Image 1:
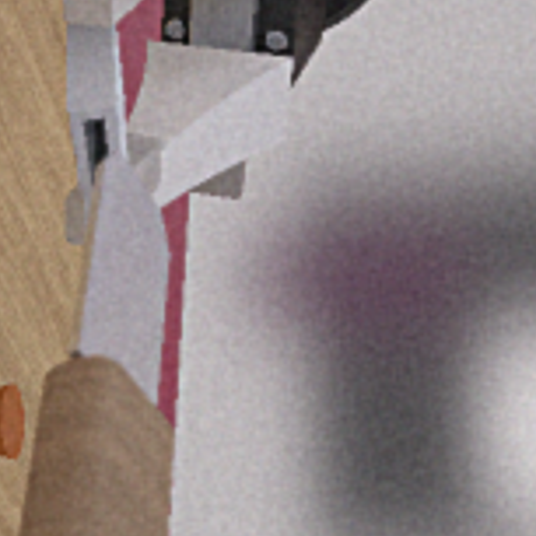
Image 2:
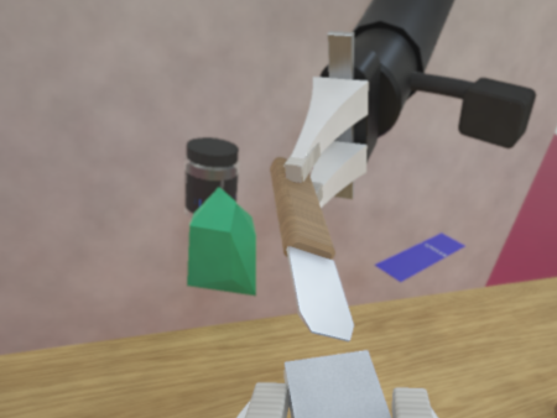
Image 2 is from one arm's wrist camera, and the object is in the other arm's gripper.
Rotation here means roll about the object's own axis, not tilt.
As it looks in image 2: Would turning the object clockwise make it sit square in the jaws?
No
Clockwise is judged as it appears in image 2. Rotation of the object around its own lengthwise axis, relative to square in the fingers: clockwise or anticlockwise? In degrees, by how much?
Clockwise, 32°
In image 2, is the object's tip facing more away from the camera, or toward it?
Toward
